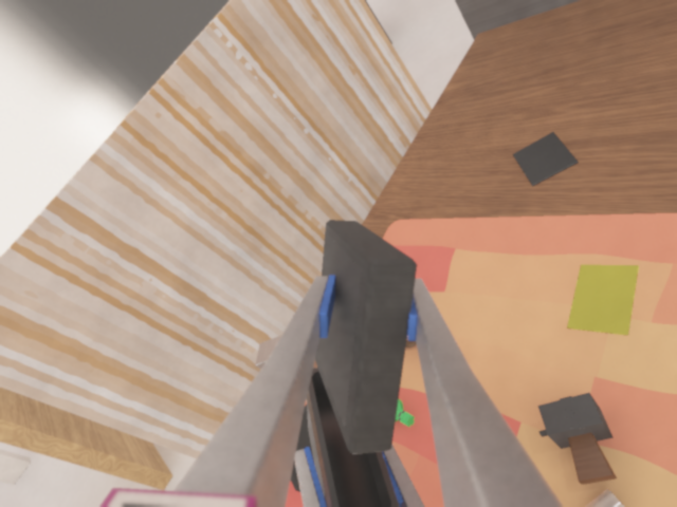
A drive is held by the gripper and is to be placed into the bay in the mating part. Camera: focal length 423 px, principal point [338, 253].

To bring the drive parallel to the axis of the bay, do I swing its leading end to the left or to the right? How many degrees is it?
4° right

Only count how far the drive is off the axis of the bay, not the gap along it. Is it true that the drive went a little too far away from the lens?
Yes

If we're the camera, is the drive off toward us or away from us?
away from us

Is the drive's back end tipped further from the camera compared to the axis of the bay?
yes

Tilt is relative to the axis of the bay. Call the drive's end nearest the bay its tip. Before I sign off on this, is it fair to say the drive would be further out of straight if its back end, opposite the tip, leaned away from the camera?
Yes

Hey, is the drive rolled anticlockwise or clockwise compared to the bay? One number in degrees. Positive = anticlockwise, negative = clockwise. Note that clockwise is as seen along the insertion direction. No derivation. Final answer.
0

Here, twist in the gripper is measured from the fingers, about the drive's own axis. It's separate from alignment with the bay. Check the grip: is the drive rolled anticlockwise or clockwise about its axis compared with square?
anticlockwise
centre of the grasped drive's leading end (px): [346, 398]
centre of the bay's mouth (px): [346, 432]
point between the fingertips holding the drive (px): [368, 286]
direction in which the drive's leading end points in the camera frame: [-0.09, 0.97, 0.24]
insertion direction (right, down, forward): [0.00, 0.82, 0.57]

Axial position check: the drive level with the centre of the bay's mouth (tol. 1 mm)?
no
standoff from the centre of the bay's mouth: 21 mm
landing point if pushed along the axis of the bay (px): [345, 430]
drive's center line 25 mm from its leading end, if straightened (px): [347, 353]
